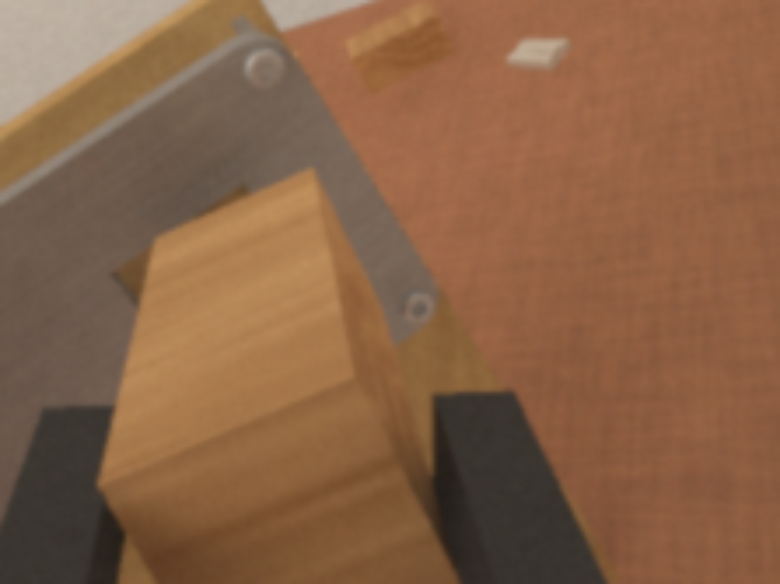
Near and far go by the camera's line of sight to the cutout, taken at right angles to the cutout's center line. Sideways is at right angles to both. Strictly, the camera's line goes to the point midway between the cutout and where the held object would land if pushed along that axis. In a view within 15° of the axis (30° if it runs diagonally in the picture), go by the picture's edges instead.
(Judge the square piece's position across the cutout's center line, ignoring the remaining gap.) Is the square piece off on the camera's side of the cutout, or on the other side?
the camera's side
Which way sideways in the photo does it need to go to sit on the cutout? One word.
left
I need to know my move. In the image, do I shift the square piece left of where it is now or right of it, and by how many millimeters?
Left of it, 8.5 mm
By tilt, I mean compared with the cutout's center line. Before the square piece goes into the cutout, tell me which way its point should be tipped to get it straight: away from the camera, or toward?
Toward
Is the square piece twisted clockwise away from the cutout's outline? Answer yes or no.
Yes
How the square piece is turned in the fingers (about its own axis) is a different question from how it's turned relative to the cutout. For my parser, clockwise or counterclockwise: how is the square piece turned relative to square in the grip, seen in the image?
counterclockwise
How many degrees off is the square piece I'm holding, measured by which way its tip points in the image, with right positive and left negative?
11.3°
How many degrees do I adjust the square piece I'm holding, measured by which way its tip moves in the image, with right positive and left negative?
-11.3°
